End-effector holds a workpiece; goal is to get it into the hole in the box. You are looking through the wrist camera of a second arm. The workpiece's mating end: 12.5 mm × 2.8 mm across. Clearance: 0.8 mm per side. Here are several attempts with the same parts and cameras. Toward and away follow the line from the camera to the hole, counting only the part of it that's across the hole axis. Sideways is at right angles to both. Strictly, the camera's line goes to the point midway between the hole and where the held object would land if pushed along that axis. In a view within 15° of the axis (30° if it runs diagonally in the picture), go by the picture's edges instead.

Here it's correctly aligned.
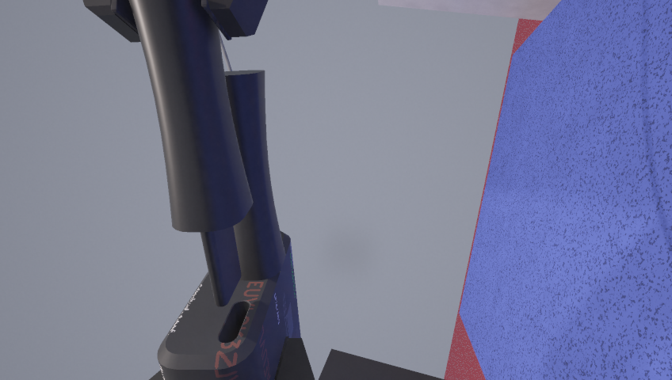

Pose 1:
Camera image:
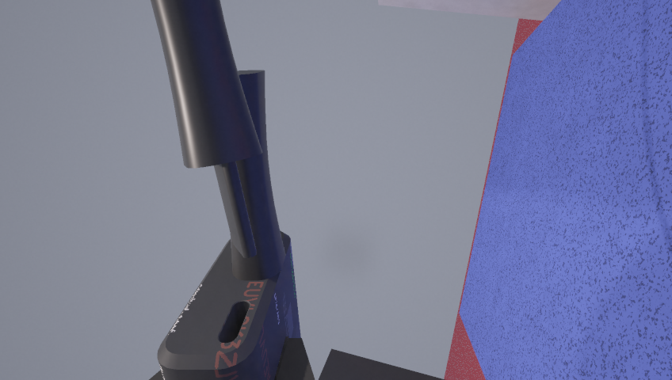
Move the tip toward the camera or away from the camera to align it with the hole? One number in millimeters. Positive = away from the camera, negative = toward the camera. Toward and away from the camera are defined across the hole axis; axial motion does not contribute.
3
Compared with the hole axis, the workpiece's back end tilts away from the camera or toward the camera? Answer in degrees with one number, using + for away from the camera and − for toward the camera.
9.4
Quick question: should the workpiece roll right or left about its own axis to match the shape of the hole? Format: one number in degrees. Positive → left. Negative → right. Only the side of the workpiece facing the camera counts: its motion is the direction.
31.7
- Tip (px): (244, 248)
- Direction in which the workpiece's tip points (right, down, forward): [0.16, 0.96, 0.24]

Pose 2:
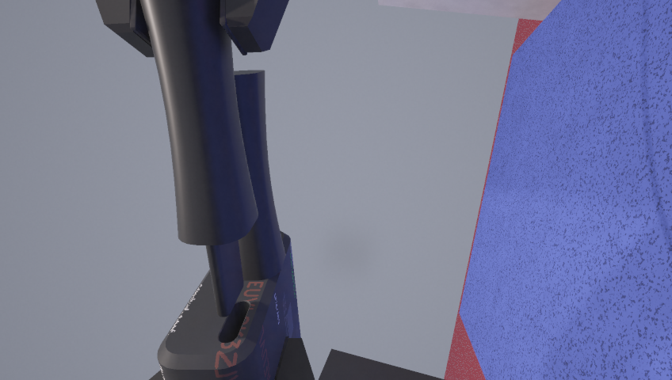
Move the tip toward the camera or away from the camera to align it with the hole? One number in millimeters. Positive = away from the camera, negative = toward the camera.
0
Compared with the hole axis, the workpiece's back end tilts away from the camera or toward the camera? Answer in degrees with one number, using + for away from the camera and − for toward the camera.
-1.1
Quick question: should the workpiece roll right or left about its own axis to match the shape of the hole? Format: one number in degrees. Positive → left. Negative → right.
-1.2
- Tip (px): (231, 299)
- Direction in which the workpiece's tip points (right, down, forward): [0.01, 0.93, 0.38]

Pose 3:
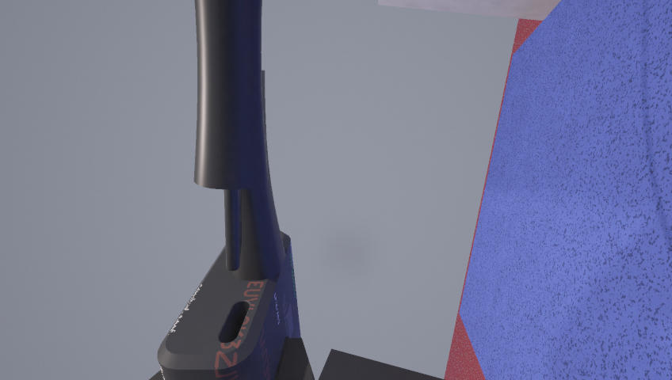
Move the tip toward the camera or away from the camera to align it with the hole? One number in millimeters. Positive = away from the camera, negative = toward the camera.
-1
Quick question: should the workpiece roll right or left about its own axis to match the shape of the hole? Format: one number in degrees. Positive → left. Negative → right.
13.8
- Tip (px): (234, 256)
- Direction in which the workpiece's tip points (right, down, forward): [-0.08, 0.93, 0.35]

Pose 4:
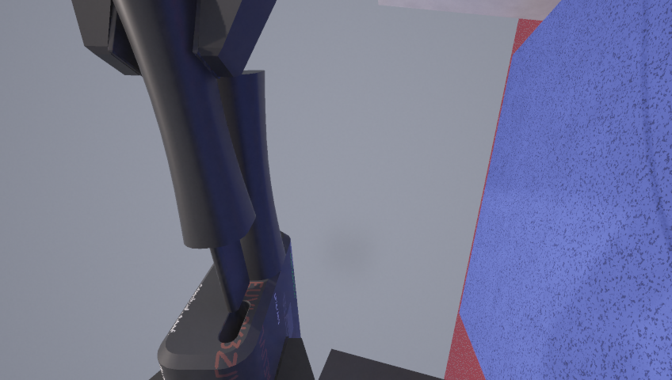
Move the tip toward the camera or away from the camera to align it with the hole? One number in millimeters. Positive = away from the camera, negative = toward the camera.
-5
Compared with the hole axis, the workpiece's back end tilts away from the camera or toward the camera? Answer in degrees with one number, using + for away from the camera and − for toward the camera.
-0.2
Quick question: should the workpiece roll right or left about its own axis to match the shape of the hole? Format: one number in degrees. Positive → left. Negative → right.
0.0
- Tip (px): (239, 295)
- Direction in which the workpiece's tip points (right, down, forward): [0.11, 0.91, 0.39]

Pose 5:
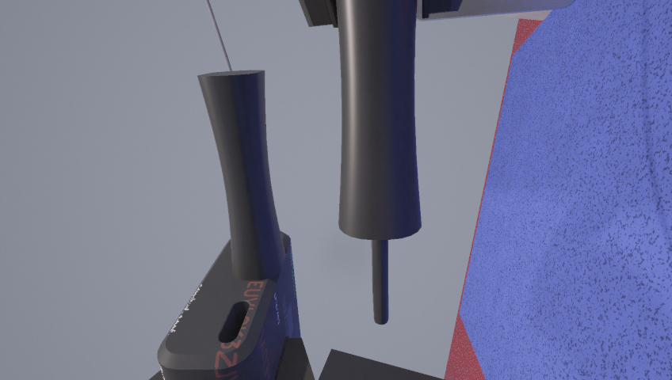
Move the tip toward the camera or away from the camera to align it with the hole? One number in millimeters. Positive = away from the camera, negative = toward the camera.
15
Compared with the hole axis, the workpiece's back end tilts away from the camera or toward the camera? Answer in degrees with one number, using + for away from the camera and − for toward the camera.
0.3
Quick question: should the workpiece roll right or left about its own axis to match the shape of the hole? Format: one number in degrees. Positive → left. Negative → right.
-0.8
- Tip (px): (379, 303)
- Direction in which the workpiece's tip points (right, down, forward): [0.06, 0.93, 0.37]

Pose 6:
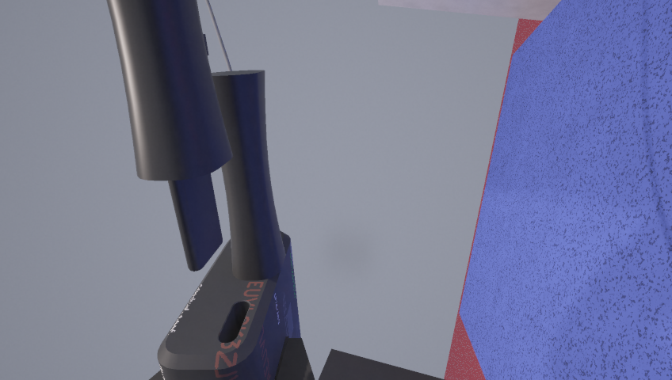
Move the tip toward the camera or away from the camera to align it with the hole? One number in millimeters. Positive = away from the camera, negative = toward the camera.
3
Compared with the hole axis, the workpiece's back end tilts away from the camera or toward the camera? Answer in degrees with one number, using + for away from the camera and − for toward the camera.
0.0
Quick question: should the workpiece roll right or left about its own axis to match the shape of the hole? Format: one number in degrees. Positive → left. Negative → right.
-3.3
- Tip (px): (207, 254)
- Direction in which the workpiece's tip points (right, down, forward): [0.05, 0.93, 0.37]

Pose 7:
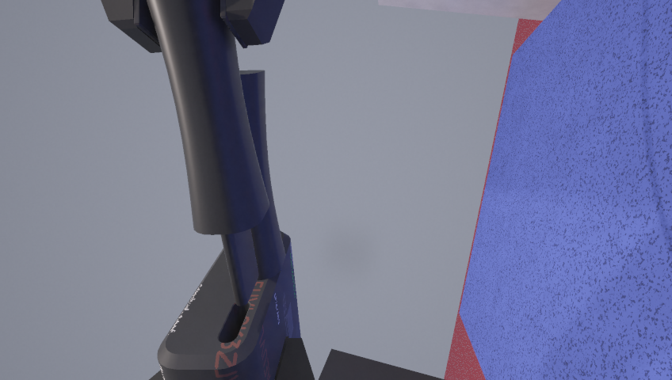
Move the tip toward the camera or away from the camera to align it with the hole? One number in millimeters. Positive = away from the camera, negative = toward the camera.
-1
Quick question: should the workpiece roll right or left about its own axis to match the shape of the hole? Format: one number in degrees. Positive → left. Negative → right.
0.0
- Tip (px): (248, 289)
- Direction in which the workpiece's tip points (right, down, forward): [0.07, 0.92, 0.38]
